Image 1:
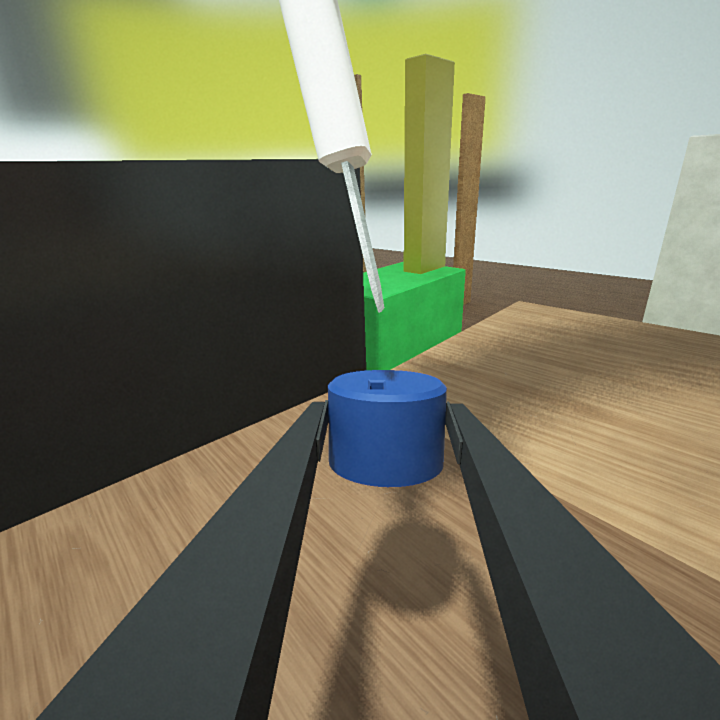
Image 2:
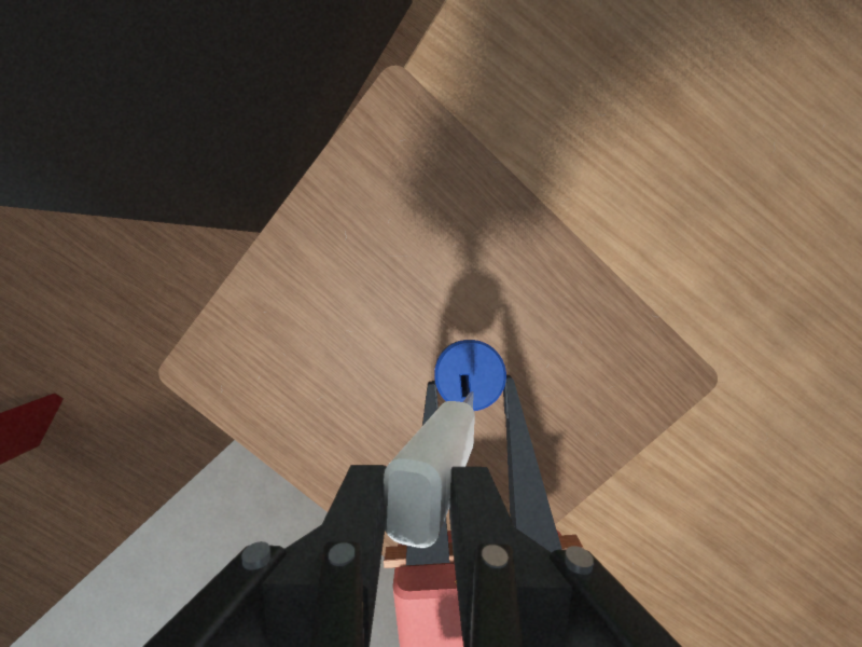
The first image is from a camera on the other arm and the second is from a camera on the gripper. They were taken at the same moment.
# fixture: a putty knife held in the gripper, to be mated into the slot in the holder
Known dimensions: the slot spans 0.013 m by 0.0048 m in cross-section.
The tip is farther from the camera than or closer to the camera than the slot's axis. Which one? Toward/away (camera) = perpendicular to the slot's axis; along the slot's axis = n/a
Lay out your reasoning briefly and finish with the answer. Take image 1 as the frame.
Tip at (381, 310), slot at (377, 384)
Gap along the axis ≈ 26.4 mm
Pushed straight in, it lands at (380, 387)
Its miss has a component of 2.9 px closer to the camera
Scale that way ≈ 0.69 px/mm
Offset = 2.9 / 0.69 = 4.2 mm
Answer: Closer

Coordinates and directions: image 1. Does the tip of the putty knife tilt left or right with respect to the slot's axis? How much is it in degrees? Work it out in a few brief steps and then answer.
Tip at (381, 310)
50 mm back along its center line: (344, 150)
If it were straight, that would be at (383, 147)
The difference has a component of 38.8 px left
At about 3.25 px/mm, that's 38.8 / 3.25 = 11.9 mm
Its back end leans asin(11.9 / 50) = 14° that way, so its tip points right
Answer: 14° right

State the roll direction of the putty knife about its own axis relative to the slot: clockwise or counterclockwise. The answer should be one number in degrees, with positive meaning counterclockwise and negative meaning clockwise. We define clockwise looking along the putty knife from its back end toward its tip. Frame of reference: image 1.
-8

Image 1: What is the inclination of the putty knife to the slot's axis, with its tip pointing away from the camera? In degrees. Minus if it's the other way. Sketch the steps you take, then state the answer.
If it were straight, the putty knife would be seen about 87° from end-on
It's seen about 83° from end-on
Its back end leans 87 - 83 = 4° closer to the camera, so its tip points farther from the camera
Answer: 4

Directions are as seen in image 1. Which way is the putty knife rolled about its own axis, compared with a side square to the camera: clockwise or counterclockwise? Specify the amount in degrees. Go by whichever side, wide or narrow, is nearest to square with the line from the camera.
9° clockwise

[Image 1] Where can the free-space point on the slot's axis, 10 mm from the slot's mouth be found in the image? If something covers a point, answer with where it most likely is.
(377, 356)

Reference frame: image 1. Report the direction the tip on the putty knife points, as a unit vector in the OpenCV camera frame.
[0.24, 0.95, 0.22]

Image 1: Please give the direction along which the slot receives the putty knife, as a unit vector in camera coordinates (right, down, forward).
[0.00, 0.98, 0.18]

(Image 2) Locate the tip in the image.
(472, 399)

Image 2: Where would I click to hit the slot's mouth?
(465, 385)

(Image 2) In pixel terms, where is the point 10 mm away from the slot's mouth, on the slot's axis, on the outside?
(466, 387)

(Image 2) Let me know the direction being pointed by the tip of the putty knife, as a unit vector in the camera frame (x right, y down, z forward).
[0.27, -0.04, 0.96]

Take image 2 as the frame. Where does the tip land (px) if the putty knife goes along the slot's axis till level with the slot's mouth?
(468, 392)
